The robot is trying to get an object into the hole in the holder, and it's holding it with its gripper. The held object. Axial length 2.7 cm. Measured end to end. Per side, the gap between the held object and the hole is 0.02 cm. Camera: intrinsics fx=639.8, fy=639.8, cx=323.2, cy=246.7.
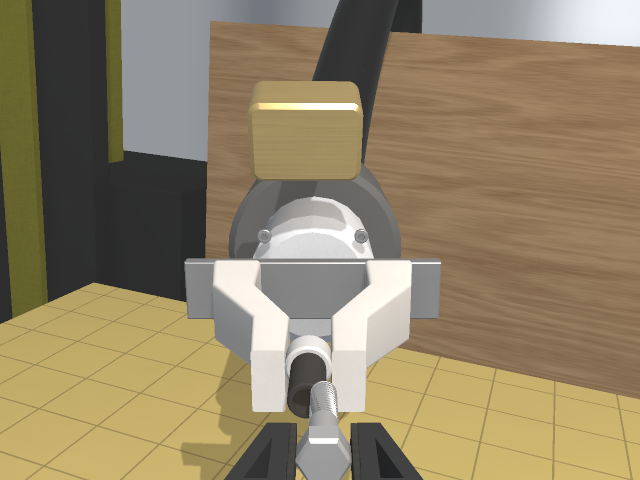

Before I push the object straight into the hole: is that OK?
Not yet. Move the object 3.7 mm left and 2.4 mm to the far side. Then guide it straight in.
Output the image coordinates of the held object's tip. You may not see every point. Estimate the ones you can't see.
[323, 392]
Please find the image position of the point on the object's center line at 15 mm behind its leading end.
[323, 429]
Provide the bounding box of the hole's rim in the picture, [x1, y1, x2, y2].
[292, 388, 320, 414]
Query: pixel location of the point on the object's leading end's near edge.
[324, 380]
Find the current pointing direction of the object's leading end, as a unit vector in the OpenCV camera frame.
[0.00, -0.26, 0.96]
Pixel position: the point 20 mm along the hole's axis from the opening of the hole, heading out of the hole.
[303, 453]
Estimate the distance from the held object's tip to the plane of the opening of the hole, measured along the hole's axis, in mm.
0.2
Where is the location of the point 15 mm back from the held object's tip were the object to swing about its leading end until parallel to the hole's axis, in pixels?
[323, 429]
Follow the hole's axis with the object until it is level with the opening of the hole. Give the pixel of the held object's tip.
[323, 392]
